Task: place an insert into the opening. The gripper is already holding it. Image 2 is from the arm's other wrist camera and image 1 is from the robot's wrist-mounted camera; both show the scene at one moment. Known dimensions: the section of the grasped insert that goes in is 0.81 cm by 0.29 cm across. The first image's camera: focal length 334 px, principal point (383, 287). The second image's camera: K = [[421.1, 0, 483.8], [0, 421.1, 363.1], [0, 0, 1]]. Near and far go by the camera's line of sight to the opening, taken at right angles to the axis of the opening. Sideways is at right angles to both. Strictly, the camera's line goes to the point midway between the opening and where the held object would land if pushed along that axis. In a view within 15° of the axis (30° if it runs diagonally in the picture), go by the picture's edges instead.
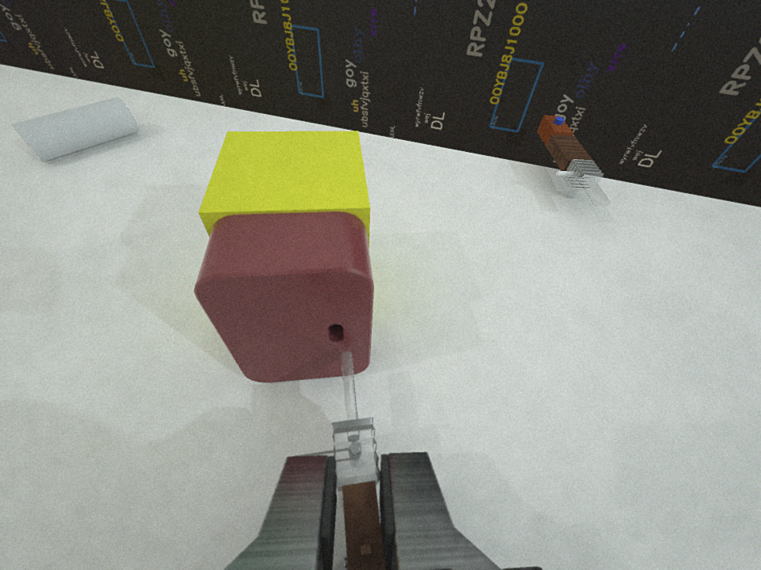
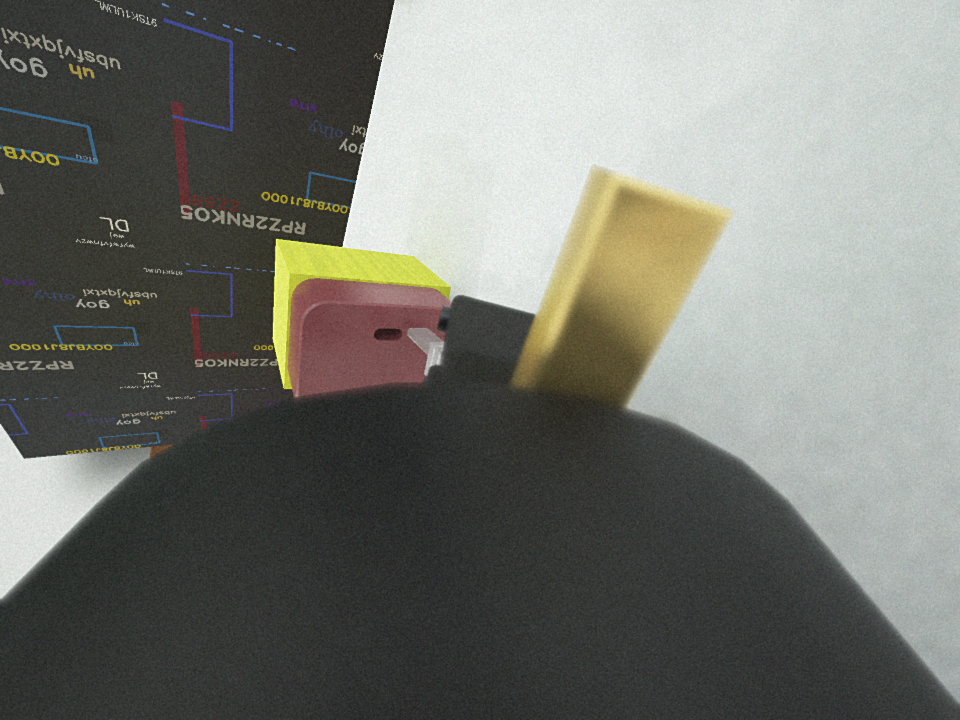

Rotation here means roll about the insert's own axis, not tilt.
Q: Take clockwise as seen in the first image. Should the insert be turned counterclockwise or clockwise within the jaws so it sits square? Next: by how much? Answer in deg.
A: counterclockwise, 1.1°
